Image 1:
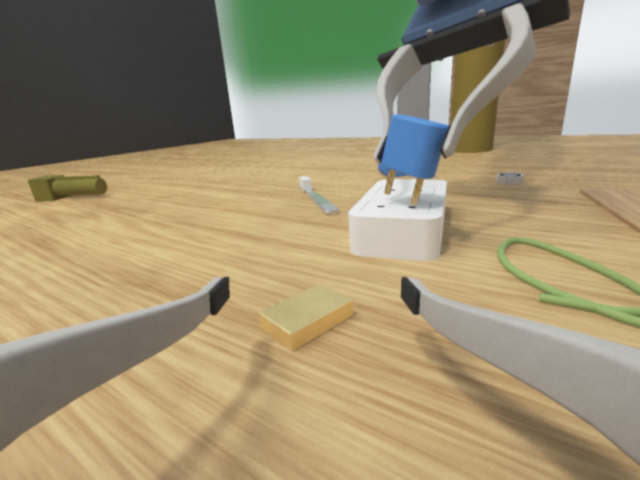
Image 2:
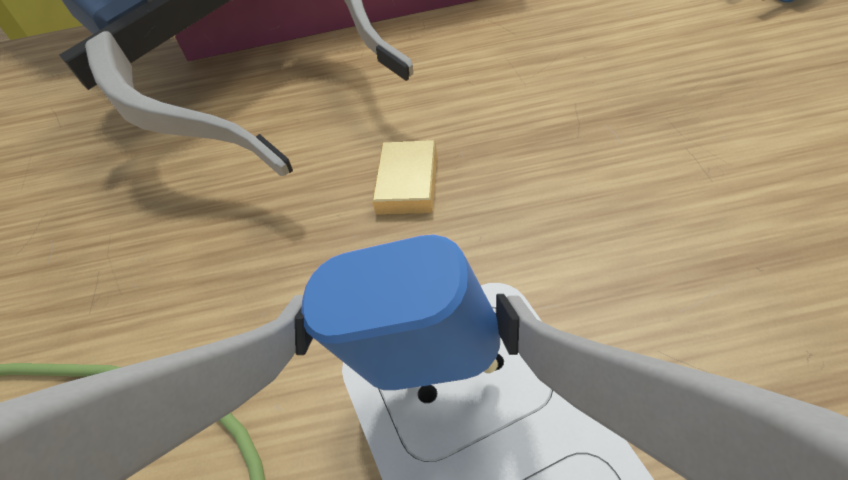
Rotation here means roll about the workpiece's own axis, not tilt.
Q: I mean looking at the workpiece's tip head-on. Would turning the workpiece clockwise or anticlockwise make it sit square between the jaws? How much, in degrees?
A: anticlockwise, 2 degrees

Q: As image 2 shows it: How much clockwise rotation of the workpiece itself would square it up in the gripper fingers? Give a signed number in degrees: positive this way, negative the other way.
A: +2
